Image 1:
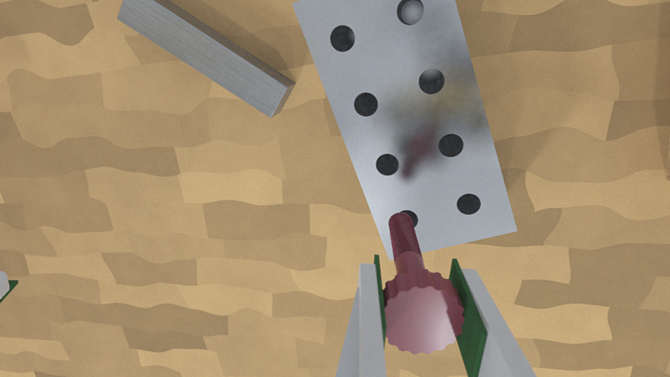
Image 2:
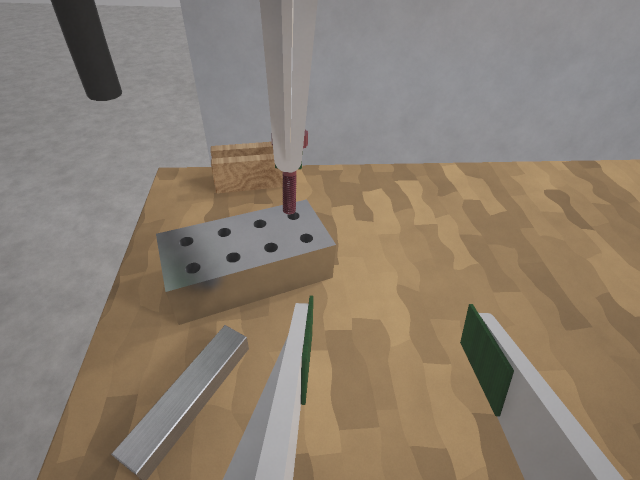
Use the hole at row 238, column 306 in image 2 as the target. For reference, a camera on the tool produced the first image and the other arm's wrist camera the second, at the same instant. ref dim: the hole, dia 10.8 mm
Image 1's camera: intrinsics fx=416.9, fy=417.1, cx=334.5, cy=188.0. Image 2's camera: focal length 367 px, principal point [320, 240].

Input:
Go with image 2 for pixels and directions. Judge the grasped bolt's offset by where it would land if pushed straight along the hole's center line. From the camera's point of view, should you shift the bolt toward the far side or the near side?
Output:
The far side
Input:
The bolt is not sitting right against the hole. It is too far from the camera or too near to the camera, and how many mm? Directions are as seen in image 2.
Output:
Too near to the camera, by 2.5 mm.
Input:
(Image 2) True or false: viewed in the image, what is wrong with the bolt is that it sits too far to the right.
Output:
False
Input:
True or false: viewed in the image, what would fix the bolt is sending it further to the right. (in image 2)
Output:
True
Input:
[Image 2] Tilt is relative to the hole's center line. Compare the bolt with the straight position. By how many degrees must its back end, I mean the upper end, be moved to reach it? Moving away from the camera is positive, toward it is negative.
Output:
-9°
